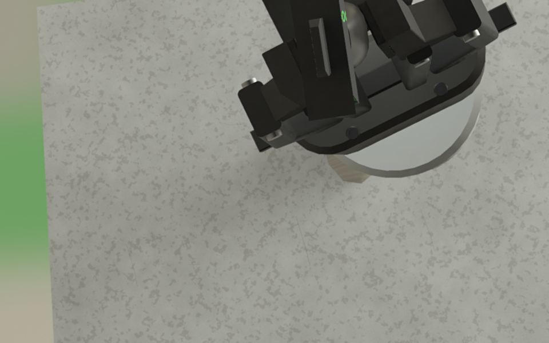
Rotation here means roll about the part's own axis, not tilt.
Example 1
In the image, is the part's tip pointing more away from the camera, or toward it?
toward
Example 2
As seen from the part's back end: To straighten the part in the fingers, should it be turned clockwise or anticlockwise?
clockwise
